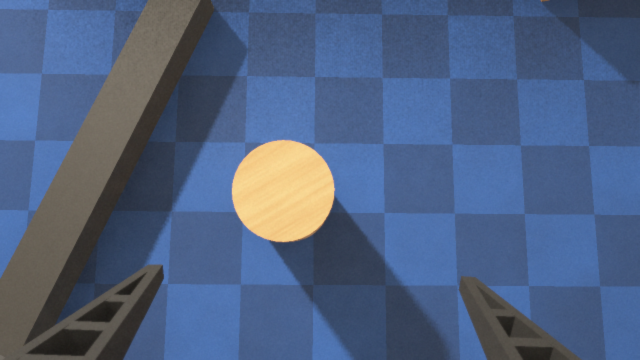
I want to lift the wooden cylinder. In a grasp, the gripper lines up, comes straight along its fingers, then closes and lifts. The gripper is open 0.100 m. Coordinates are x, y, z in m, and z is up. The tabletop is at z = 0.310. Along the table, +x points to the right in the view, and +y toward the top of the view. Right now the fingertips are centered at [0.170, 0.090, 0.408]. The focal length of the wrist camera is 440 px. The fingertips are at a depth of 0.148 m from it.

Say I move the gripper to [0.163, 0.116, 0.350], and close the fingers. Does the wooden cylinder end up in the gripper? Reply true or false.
true

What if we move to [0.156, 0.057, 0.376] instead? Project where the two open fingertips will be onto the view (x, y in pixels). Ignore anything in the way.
[151, 349] and [401, 358]

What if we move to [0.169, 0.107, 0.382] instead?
[184, 223] and [433, 233]

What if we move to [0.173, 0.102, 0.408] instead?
[172, 237] and [466, 248]

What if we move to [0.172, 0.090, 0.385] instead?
[188, 267] and [444, 277]
